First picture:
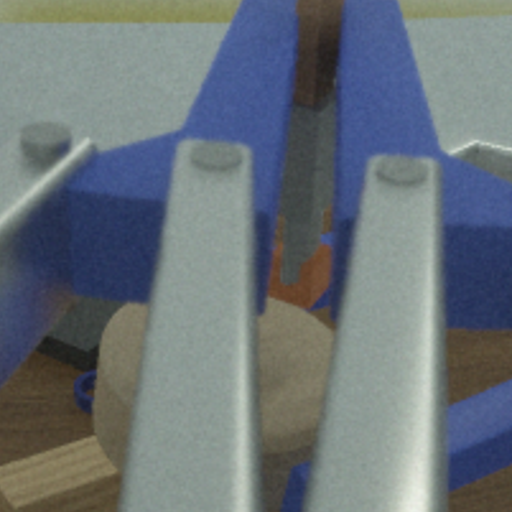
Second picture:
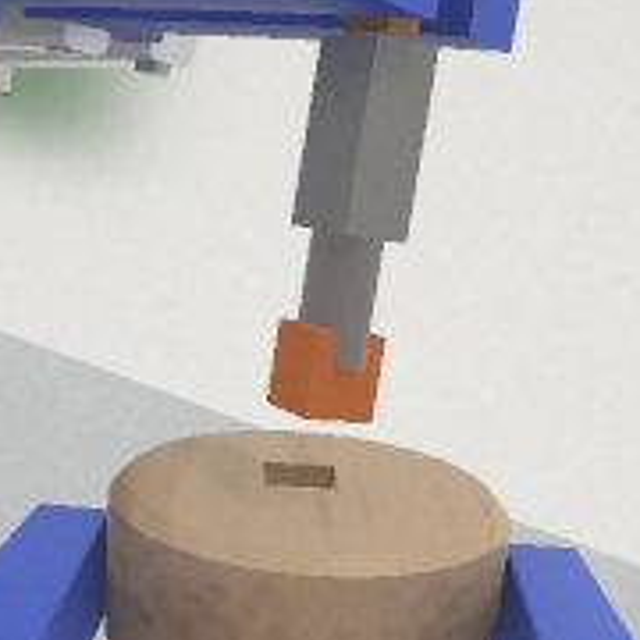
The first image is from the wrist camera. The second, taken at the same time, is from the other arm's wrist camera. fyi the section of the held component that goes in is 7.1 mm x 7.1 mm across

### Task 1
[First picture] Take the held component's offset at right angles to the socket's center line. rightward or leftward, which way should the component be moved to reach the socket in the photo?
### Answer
leftward
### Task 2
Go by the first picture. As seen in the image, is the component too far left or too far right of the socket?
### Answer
Too far right
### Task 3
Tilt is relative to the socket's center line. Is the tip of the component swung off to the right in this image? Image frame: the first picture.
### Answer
Yes.
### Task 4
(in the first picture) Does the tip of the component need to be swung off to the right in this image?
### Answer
No.
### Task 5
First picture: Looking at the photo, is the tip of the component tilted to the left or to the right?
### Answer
To the right.
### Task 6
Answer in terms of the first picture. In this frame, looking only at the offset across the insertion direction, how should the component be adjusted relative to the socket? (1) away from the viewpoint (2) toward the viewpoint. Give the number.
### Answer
2
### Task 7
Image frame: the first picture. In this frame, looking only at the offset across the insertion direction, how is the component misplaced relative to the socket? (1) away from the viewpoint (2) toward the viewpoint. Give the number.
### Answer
1
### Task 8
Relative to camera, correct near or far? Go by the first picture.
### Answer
Near
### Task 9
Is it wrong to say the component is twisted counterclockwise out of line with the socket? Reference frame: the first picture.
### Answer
No
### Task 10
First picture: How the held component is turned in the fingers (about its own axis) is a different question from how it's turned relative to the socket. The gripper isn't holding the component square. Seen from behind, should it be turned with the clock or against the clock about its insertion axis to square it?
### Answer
It should be turned against the clock.
